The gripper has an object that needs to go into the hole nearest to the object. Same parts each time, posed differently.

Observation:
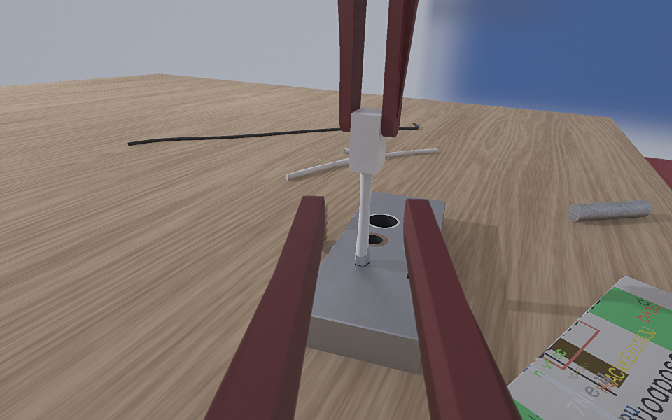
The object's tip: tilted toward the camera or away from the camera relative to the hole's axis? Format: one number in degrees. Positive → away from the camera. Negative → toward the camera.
0
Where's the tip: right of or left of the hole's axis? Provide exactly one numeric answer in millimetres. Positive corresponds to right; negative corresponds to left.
-0.1
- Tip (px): (361, 262)
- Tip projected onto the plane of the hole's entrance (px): (361, 262)

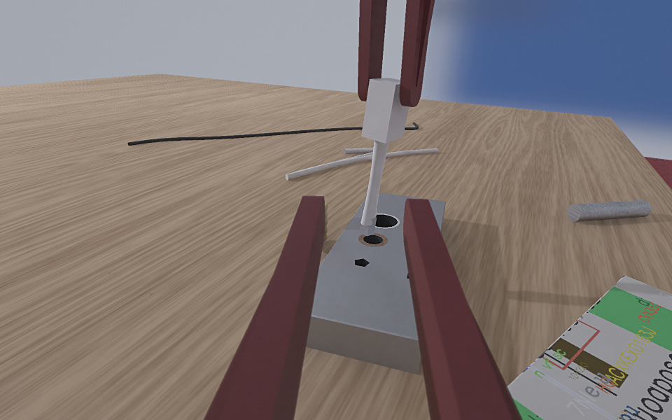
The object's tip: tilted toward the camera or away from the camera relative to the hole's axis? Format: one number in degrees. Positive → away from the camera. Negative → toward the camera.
1
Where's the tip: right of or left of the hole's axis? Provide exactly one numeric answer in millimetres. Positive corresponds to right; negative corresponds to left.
1.4
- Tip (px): (366, 232)
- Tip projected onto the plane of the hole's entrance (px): (365, 254)

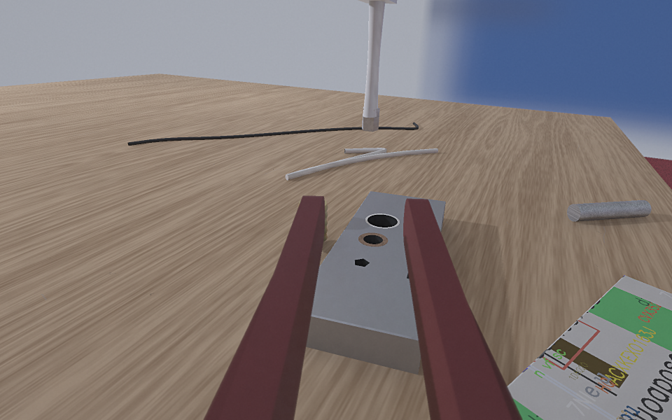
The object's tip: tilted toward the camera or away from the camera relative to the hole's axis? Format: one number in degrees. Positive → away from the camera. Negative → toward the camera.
0
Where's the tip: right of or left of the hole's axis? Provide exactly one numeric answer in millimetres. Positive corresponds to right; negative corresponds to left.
0.0
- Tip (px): (369, 129)
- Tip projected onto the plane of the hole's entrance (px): (361, 262)
